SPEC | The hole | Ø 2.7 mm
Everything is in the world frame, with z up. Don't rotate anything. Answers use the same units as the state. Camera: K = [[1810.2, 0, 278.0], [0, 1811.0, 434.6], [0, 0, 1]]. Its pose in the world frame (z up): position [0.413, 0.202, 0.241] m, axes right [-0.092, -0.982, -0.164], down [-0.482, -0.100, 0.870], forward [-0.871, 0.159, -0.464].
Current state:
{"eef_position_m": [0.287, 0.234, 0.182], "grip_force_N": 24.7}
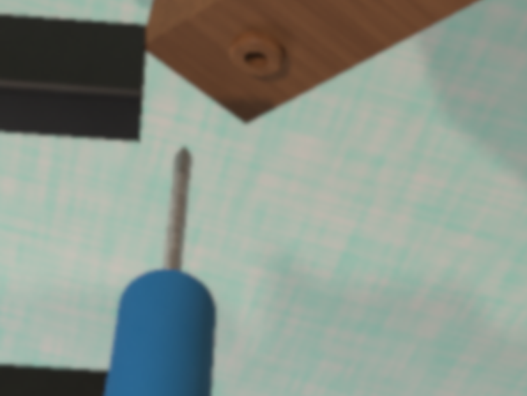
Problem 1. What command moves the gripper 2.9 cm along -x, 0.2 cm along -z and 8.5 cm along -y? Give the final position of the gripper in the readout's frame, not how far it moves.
[0.258, 0.149, 0.180]
